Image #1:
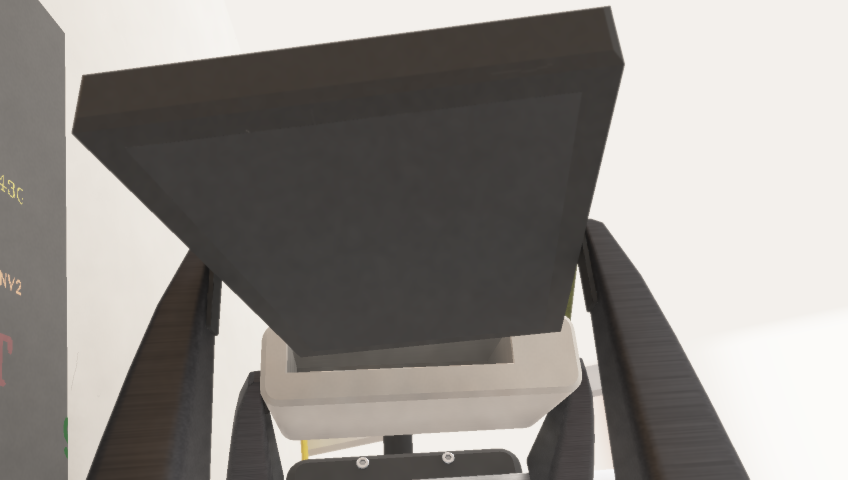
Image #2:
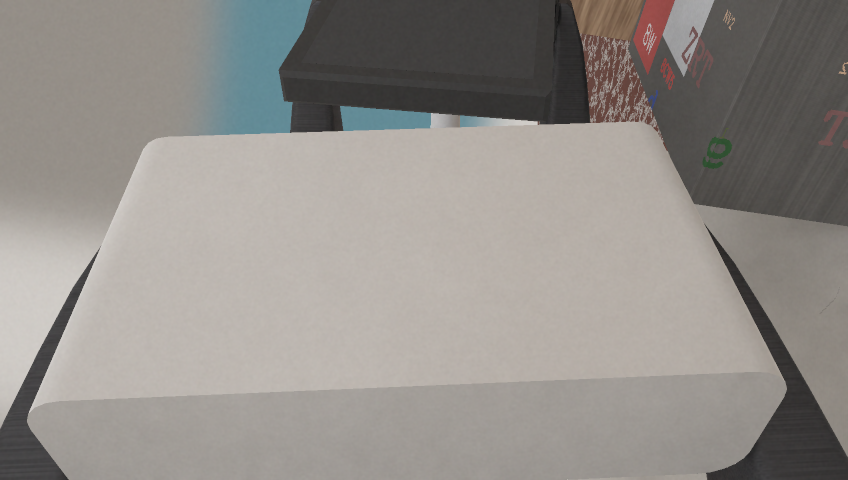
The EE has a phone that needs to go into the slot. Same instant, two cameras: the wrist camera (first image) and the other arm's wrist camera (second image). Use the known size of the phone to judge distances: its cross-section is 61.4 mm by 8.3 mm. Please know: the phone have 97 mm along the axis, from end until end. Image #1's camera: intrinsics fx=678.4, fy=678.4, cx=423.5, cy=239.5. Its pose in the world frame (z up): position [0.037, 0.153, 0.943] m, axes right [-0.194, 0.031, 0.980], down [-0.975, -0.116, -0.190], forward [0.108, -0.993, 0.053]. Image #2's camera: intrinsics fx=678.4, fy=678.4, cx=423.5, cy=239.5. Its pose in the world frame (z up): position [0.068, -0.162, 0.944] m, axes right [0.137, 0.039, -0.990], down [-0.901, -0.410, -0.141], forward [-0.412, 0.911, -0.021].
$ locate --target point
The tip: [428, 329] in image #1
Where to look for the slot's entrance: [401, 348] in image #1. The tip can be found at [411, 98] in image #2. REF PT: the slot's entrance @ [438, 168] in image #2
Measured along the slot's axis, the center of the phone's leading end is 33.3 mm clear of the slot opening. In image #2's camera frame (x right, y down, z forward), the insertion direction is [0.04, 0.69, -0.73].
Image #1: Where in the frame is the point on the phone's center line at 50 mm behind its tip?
[398, 240]

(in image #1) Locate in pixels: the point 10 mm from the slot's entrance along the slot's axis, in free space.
[403, 337]

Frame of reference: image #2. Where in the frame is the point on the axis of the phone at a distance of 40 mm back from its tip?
[436, 19]

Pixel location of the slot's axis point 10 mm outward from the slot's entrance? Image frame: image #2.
[435, 137]

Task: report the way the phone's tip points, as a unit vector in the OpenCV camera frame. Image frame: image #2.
[-0.16, 0.68, -0.72]

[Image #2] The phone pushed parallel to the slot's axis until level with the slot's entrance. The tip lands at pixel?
[416, 192]

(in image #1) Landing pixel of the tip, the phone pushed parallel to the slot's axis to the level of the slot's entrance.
[416, 367]

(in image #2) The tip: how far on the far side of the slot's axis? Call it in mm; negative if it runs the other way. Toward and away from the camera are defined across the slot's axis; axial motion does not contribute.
5.3

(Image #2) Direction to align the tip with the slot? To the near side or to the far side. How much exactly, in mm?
near side, 5.3 mm

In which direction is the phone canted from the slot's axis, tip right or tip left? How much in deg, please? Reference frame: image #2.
left, 11 deg

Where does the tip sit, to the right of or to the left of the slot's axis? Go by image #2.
left

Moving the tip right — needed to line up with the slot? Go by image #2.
yes

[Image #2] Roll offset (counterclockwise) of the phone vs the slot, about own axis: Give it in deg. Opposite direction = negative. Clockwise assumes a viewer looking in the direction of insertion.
0

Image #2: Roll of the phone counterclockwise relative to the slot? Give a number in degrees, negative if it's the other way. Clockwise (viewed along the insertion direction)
0

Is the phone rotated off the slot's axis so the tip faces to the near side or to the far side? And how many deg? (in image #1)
far side, 4 deg
